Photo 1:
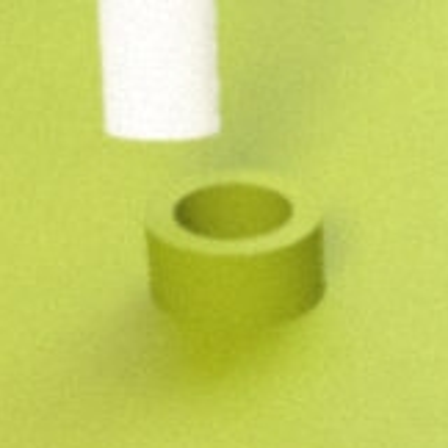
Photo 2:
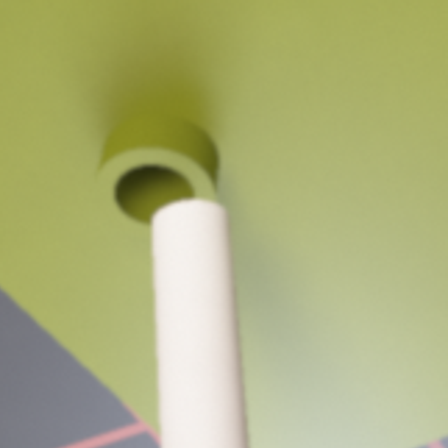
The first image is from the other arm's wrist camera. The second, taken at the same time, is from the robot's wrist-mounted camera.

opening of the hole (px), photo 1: (233, 211)
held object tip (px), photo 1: (162, 130)
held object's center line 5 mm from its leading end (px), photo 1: (158, 54)
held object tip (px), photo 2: (191, 221)
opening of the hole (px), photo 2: (154, 195)
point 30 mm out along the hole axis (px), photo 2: (110, 426)
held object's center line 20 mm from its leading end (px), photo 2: (203, 408)
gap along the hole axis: 5.6 mm
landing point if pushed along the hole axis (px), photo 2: (196, 185)
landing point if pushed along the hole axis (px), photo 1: (168, 205)

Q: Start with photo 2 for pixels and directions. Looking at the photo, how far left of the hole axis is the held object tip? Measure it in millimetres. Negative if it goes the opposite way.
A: -4.1

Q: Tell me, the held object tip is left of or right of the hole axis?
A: right

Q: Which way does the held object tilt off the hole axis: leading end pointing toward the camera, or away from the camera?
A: toward

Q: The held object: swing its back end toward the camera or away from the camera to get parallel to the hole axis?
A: toward

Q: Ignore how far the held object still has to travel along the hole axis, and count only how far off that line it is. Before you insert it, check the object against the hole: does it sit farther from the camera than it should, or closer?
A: Closer

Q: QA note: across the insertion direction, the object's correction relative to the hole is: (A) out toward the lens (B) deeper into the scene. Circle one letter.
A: B
